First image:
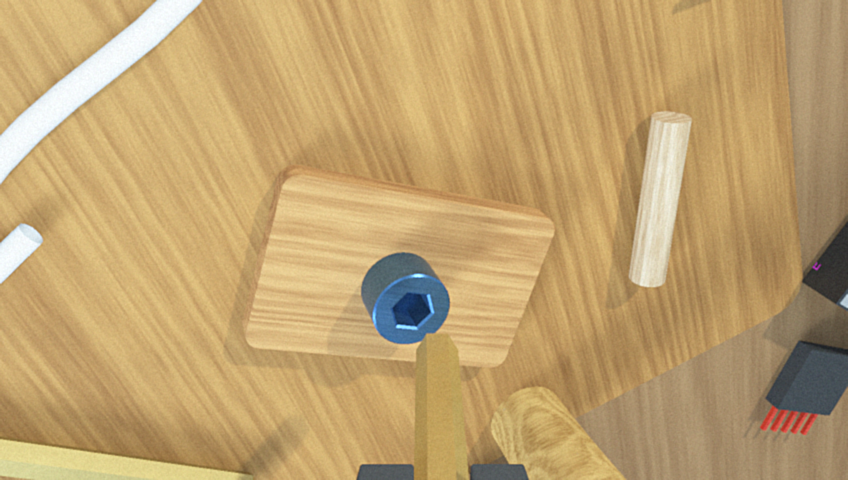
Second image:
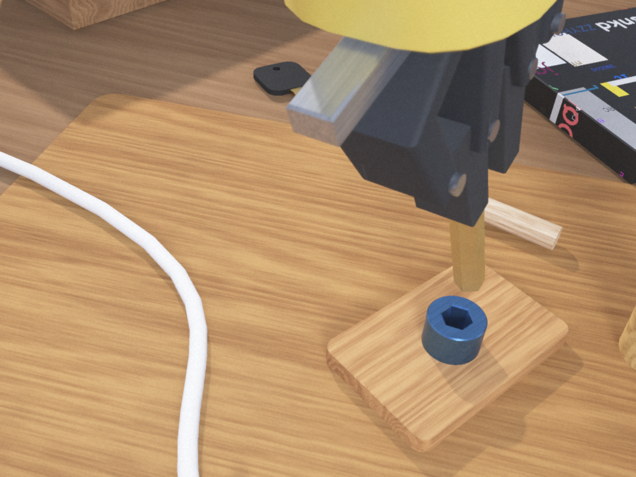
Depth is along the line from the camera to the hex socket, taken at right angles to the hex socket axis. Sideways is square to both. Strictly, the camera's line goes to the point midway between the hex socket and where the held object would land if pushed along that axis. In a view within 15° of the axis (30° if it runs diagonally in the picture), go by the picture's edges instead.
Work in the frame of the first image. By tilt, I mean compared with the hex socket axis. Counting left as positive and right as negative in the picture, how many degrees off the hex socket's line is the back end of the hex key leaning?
14.1°
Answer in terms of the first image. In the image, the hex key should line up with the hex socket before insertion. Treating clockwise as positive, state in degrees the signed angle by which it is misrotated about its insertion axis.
-17.0°
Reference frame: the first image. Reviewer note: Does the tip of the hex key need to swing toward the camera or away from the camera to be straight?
The tip needs to swing 12.8° toward the camera.
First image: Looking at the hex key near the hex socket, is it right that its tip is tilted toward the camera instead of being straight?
No
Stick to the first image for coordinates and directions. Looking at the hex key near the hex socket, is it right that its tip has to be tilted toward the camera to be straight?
Yes
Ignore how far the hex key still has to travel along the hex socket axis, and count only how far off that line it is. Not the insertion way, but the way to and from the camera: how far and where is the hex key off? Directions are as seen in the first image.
0.8 mm too far from the camera
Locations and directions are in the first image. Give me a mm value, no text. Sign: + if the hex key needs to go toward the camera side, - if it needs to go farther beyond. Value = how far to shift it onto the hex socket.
0.8
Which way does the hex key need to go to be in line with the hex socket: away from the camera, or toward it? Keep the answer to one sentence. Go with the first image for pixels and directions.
It needs to go toward the camera.
